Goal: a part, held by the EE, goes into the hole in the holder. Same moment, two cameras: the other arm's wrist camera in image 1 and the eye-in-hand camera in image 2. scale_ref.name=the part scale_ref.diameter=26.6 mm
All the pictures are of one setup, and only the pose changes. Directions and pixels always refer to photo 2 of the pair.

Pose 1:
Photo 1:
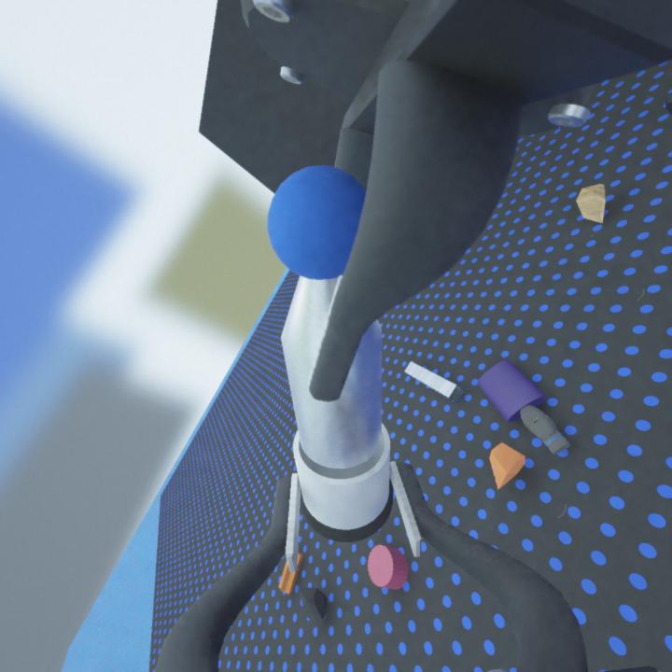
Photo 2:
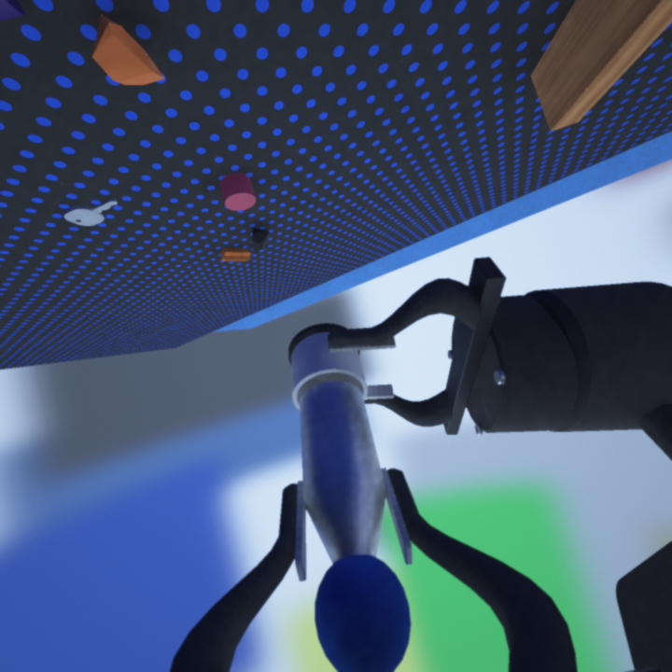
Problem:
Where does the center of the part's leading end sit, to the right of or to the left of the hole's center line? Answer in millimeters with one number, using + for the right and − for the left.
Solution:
0.0
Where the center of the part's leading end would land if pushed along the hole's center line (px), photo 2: [330, 395]
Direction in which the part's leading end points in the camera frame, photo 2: [-0.10, -0.64, 0.77]
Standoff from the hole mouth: 3.0 mm

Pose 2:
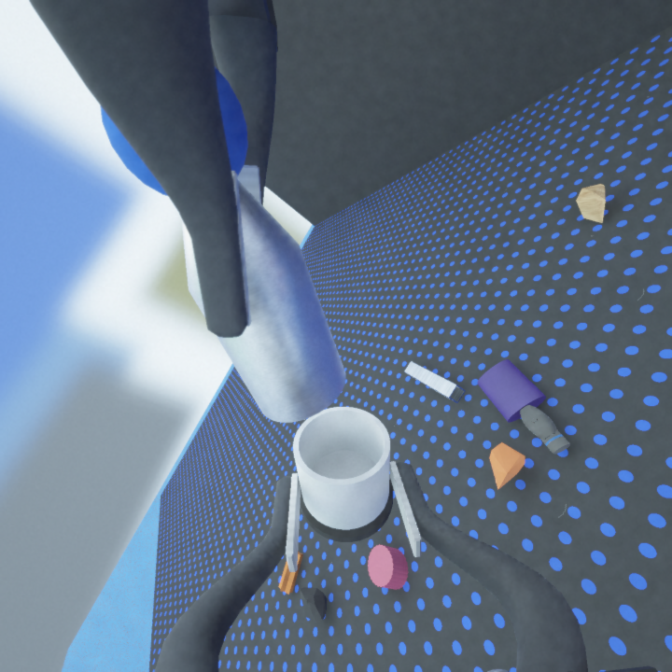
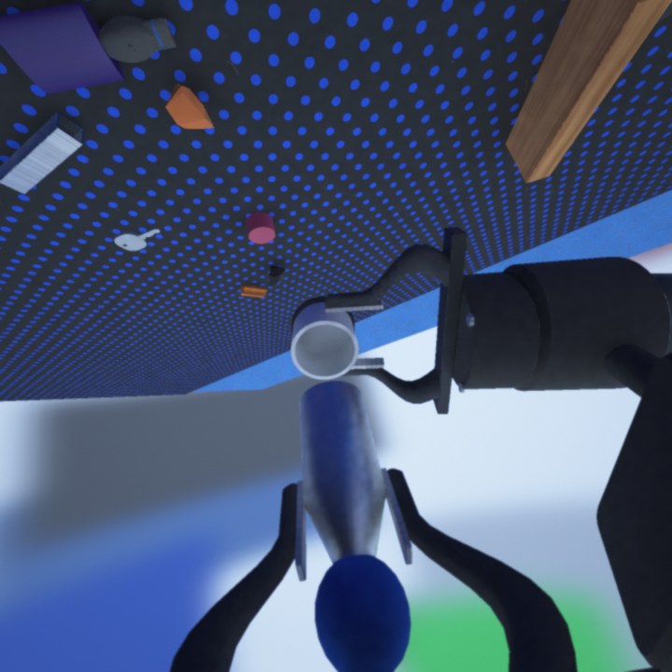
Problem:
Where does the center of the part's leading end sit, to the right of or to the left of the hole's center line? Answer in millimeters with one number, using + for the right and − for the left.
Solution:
0.8
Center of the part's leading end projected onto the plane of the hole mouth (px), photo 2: [328, 368]
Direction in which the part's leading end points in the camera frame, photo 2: [-0.10, -0.64, 0.77]
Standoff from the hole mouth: 24.3 mm

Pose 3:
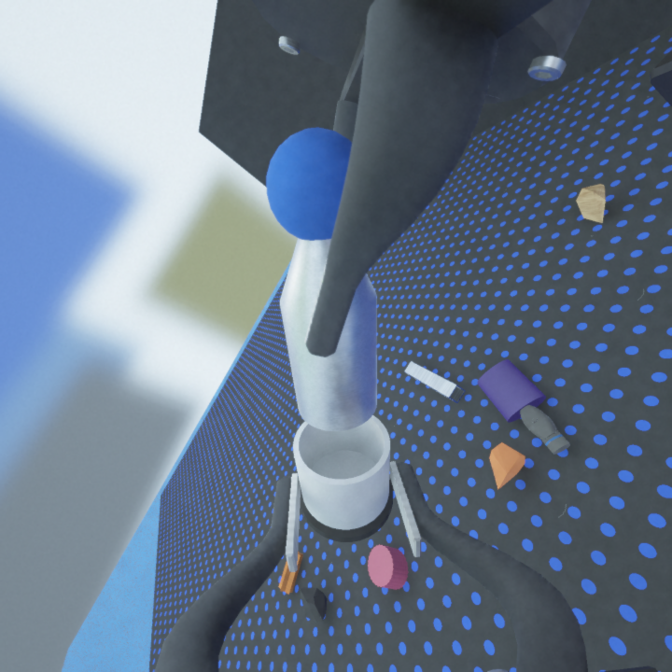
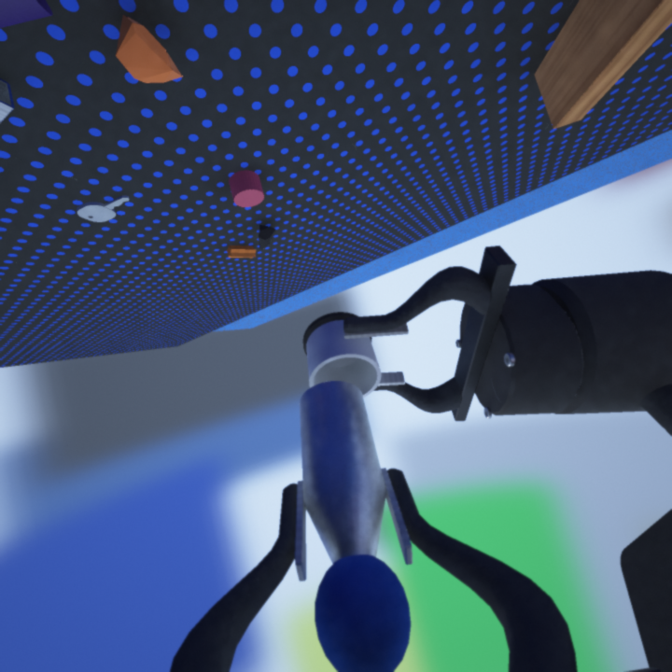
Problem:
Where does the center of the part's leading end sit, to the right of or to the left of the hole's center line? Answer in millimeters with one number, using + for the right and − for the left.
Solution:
-7.5
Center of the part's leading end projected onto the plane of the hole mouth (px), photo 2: [328, 383]
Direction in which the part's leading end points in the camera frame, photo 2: [-0.10, -0.64, 0.77]
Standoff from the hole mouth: 10.0 mm

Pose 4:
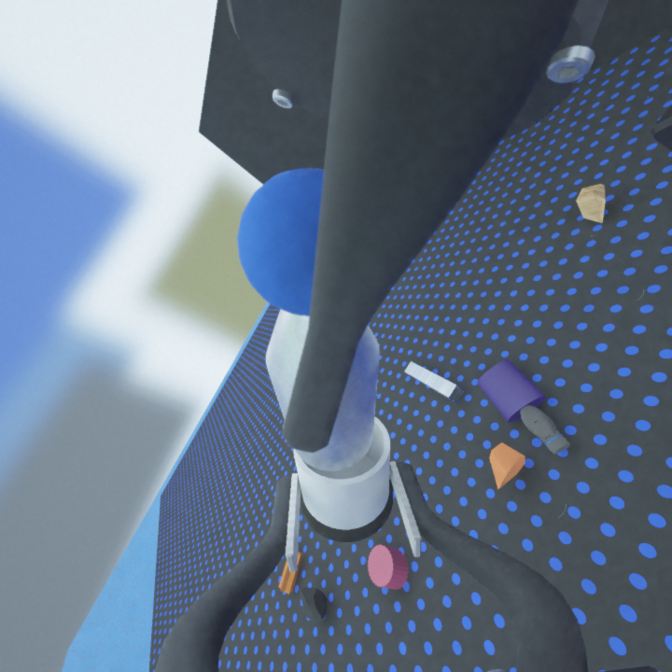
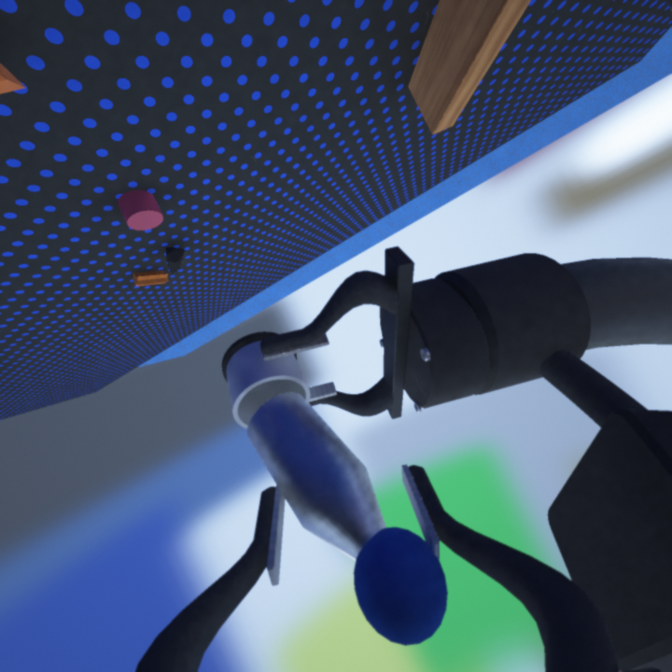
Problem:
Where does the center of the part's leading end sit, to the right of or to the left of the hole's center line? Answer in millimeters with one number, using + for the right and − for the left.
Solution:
0.0
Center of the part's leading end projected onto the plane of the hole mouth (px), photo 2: [274, 408]
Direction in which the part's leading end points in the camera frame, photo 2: [-0.59, -0.47, 0.65]
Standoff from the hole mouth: 5.2 mm
